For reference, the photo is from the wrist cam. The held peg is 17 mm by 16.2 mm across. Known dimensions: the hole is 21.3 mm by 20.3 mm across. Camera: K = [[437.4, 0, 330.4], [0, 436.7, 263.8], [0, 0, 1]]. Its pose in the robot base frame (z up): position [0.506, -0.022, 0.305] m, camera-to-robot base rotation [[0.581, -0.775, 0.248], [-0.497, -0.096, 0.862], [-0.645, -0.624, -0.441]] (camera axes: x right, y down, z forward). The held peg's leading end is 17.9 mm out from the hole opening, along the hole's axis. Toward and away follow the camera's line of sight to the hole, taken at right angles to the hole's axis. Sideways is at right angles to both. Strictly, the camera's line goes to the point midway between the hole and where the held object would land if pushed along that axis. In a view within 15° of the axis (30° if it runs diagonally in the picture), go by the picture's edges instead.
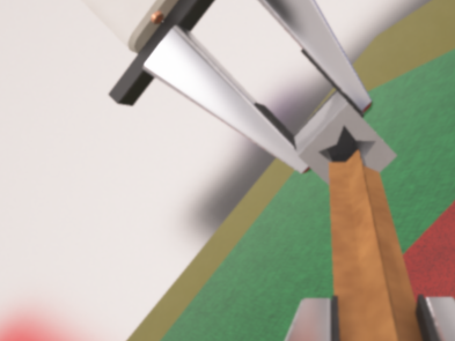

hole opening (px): (348, 155)
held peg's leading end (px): (352, 175)
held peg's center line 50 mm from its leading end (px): (364, 260)
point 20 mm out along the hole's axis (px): (357, 172)
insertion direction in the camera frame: [-0.11, -0.48, 0.87]
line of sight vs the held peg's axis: 23.6°
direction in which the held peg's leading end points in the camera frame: [-0.02, -0.57, 0.82]
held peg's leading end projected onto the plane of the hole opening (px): (344, 160)
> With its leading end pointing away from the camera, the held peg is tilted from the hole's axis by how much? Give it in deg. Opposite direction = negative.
-2.5
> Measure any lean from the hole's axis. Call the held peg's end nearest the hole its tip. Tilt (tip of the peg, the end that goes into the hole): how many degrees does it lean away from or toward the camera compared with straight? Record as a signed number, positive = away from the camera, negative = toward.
-2.5°
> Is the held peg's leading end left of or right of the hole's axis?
left
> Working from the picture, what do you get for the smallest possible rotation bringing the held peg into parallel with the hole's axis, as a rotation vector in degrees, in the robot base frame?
[-1, 0, 8]
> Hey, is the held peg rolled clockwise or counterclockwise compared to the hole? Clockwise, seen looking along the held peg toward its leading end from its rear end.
clockwise
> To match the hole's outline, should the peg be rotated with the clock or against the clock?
against
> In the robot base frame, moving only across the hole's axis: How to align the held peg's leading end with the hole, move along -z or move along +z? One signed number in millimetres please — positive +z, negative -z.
0.2
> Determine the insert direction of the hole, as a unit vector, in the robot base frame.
[0.52, 0.85, -0.01]
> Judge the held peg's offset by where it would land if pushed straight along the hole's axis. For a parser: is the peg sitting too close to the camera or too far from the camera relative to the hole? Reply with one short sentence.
It is too far from the camera.
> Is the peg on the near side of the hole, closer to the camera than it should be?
No
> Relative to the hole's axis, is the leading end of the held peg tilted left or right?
right
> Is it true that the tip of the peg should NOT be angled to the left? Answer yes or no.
no
